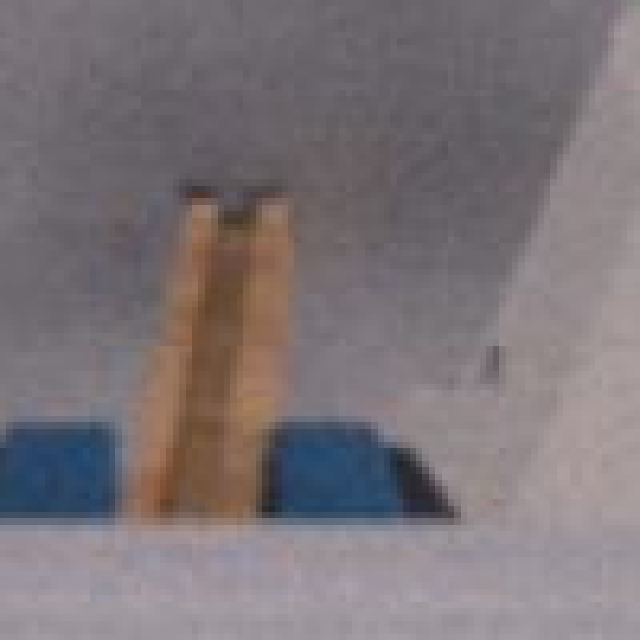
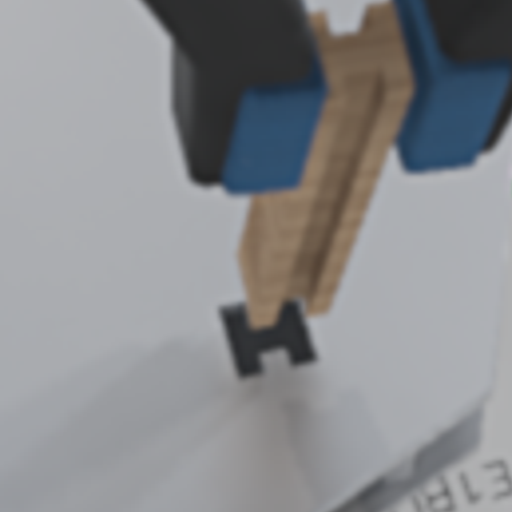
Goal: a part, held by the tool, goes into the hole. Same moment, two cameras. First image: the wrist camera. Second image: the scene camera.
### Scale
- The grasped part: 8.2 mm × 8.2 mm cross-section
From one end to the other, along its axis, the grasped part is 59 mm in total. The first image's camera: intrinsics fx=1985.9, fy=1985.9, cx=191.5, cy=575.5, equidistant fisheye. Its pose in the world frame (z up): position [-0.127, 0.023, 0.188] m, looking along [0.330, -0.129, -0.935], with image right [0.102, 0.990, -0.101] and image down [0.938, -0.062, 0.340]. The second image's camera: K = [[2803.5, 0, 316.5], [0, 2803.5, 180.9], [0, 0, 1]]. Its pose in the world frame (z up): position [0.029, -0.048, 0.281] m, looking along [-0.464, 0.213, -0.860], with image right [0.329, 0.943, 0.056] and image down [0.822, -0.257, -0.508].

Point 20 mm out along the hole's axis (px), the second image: (276, 242)
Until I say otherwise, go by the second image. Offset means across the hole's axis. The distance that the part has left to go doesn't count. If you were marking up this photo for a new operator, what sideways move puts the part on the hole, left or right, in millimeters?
Left, 1.0 mm
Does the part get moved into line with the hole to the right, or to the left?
left
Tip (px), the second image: (282, 284)
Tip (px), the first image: (239, 246)
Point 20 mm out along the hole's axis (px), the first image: (212, 280)
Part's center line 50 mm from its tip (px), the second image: (342, 94)
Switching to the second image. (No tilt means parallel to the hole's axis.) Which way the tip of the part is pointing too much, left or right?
It points too much to the left.
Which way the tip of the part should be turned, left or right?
It should be turned to the right.
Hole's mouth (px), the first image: (233, 235)
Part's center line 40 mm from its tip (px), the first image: (206, 456)
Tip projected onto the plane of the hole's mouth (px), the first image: (247, 227)
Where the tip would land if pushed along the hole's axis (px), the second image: (278, 325)
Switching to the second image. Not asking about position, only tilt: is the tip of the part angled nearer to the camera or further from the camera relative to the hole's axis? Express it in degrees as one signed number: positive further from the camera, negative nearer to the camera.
9
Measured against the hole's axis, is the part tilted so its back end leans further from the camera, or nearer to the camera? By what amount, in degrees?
Nearer, 9°
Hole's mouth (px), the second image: (268, 334)
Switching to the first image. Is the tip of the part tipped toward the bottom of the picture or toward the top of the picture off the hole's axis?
Up
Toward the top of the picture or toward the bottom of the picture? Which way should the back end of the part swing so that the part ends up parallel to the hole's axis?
Up
